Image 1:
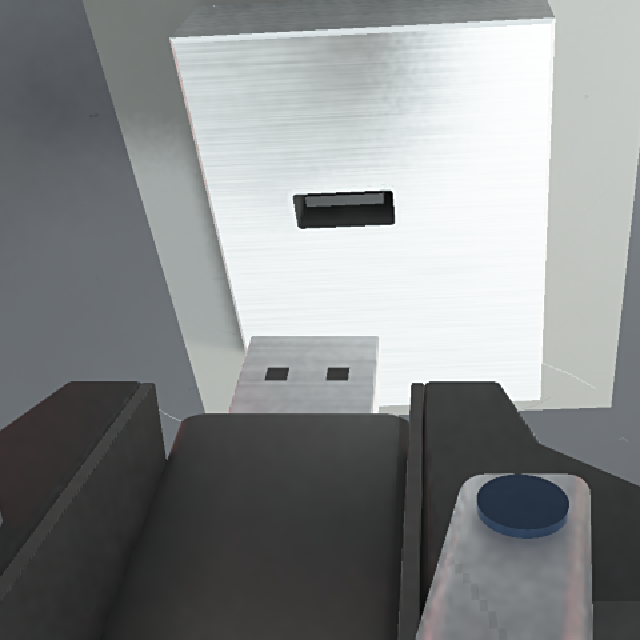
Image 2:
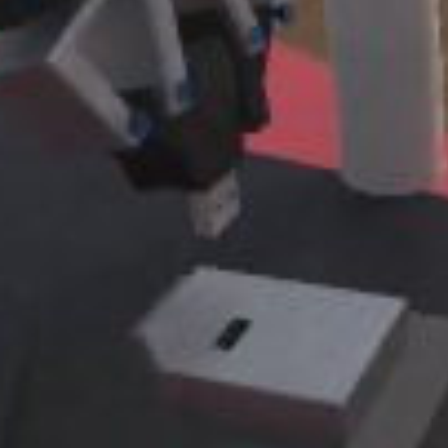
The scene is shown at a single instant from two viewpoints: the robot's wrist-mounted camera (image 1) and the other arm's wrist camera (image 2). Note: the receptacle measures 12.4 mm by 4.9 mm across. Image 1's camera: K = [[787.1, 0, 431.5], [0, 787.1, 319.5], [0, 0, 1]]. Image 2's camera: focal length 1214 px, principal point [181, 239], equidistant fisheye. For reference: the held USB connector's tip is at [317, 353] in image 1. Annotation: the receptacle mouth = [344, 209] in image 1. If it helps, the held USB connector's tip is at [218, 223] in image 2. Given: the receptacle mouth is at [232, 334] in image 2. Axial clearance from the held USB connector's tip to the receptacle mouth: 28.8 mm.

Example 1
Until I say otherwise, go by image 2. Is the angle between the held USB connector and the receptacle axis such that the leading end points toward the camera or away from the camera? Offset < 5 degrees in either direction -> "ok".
ok
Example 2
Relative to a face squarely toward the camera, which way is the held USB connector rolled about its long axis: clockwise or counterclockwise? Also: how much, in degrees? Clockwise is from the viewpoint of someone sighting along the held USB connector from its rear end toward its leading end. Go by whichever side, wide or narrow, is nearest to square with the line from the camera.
Unclear from this view: somewhere between 60 degrees clockwise and 24 degrees clockwise. I'd look again from closer, or from another side.
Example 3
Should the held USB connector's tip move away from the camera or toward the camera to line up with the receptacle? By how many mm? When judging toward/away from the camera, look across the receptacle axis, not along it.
0.1 mm toward
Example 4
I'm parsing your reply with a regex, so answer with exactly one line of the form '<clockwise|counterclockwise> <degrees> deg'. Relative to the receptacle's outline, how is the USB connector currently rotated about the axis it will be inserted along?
clockwise 3 deg
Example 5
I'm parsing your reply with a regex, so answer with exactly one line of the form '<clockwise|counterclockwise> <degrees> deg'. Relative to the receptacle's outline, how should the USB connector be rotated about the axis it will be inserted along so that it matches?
counterclockwise 3 deg
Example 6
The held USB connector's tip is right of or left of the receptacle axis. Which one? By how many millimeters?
0.1 mm left
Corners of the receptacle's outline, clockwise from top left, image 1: [292, 194], [392, 189], [396, 224], [298, 229]
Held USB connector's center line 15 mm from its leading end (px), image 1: [294, 471]
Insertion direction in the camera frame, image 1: [0.00, -0.59, 0.81]
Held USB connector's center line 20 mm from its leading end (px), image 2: [207, 139]
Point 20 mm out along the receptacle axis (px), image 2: [222, 258]
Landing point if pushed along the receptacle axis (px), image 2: [231, 333]
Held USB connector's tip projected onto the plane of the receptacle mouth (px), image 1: [345, 208]
